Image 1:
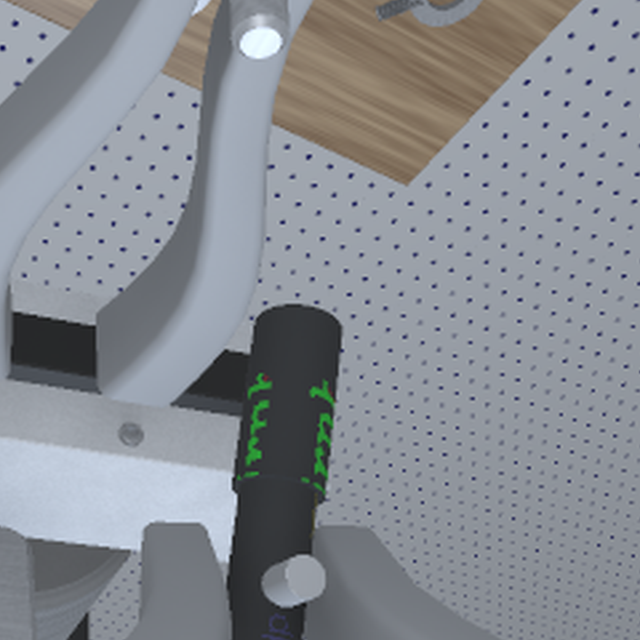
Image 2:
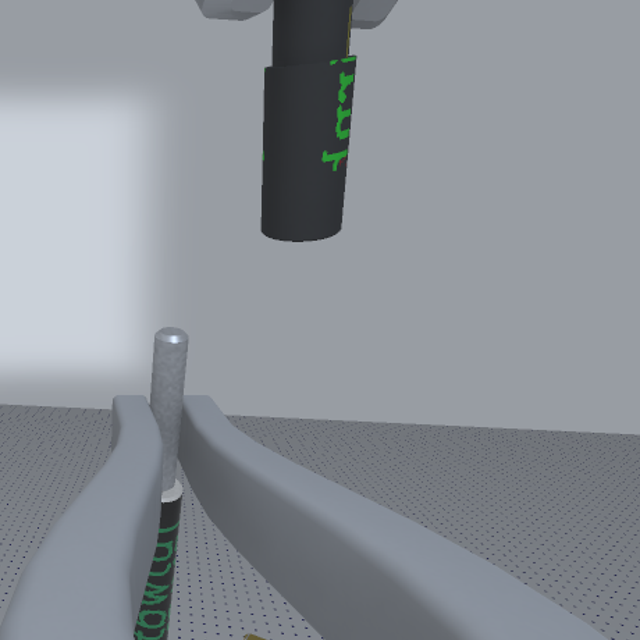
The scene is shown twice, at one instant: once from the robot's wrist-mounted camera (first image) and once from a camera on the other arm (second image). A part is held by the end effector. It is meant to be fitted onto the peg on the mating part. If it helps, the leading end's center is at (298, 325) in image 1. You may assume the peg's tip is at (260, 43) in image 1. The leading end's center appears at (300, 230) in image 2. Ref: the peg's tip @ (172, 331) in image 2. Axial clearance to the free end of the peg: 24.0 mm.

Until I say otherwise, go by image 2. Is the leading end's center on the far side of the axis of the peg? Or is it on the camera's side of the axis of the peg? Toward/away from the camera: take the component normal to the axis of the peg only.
camera's side
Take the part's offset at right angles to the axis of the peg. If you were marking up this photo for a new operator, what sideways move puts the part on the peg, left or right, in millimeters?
Left, 18.7 mm
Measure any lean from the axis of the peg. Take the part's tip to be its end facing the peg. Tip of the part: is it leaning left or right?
Right.
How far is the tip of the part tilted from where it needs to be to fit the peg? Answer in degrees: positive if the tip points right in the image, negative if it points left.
+6°
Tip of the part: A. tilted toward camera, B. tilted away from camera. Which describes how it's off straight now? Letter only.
B
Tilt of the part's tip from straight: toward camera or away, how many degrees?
Away, 6°
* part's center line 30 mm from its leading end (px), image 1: (270, 554)
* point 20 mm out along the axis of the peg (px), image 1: (267, 185)
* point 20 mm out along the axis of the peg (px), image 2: (180, 230)
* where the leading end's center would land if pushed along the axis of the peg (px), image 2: (275, 376)
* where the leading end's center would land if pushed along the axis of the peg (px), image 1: (288, 170)
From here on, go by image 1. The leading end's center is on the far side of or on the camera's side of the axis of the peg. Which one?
far side
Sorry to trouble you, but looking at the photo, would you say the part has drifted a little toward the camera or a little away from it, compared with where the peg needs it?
away
